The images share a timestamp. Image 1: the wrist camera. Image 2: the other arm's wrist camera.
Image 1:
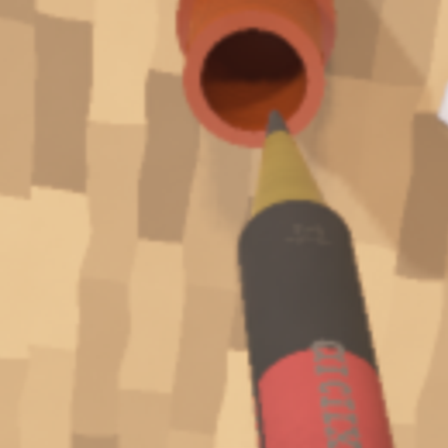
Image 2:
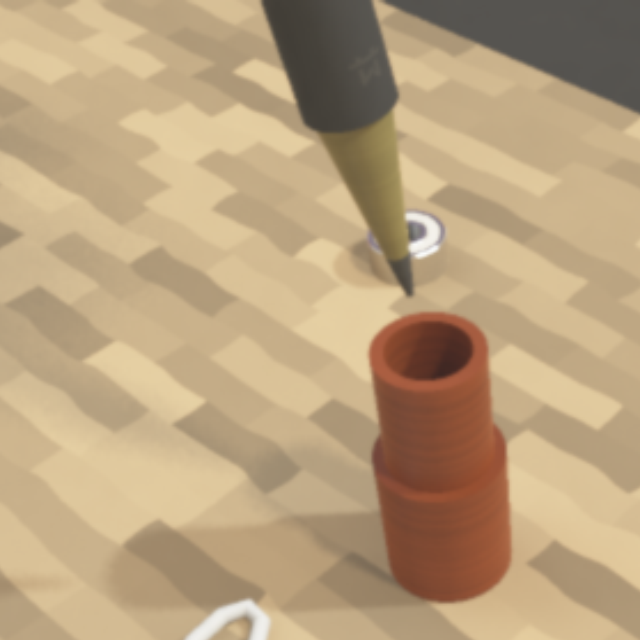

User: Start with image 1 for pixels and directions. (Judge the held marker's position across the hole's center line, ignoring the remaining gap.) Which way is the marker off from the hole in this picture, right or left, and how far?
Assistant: Right, 2.6 mm
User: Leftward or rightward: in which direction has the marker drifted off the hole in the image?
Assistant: Rightward
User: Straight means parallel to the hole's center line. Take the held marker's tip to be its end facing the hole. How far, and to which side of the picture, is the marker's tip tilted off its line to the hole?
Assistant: 5° to the left
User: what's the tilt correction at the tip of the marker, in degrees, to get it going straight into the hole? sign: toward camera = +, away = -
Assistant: -8°
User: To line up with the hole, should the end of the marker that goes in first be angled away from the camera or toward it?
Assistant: away
